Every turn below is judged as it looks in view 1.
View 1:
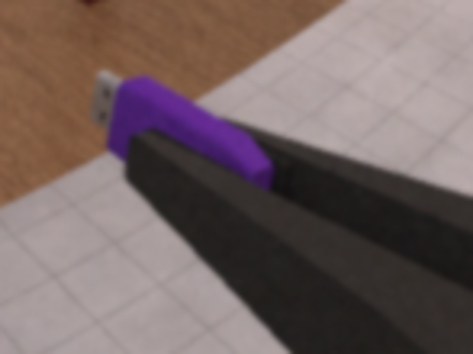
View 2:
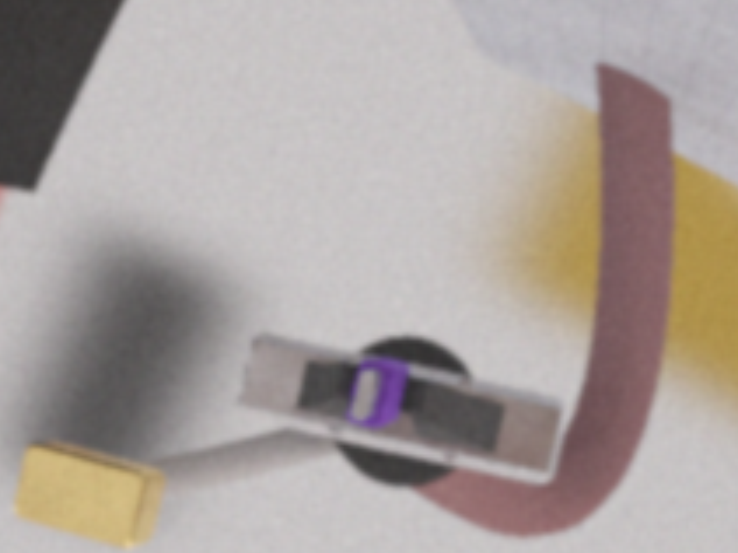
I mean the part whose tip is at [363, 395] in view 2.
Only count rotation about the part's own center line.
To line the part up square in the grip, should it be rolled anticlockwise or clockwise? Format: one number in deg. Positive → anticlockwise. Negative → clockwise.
-2
